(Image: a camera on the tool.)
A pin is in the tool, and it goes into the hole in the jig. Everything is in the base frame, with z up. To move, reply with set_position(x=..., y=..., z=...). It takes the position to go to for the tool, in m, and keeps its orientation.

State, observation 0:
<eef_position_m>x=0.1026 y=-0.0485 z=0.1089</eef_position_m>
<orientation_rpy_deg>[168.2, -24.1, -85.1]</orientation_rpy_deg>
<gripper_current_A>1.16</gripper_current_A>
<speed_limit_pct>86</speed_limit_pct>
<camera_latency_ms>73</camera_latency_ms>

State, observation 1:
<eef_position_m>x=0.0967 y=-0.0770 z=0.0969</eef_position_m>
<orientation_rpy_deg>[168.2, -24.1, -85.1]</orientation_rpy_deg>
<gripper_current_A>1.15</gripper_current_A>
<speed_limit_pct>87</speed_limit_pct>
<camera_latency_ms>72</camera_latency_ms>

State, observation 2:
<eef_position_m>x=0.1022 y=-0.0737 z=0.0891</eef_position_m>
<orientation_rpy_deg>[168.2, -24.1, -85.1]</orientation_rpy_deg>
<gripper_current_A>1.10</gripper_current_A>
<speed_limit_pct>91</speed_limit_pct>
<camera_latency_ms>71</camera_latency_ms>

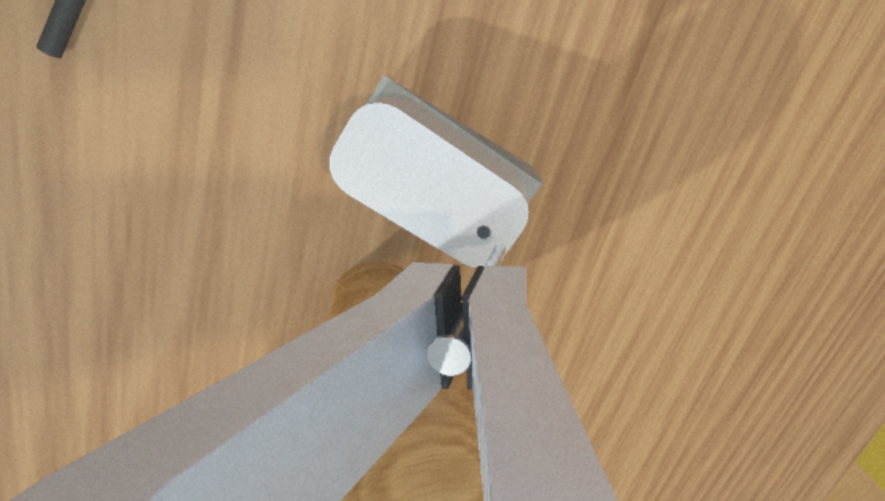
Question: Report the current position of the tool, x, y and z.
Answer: x=0.1022 y=-0.0737 z=0.0891

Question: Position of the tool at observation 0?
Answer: x=0.1026 y=-0.0485 z=0.1089

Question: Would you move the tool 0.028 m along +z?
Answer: set_position(x=0.1022, y=-0.0737, z=0.1171)
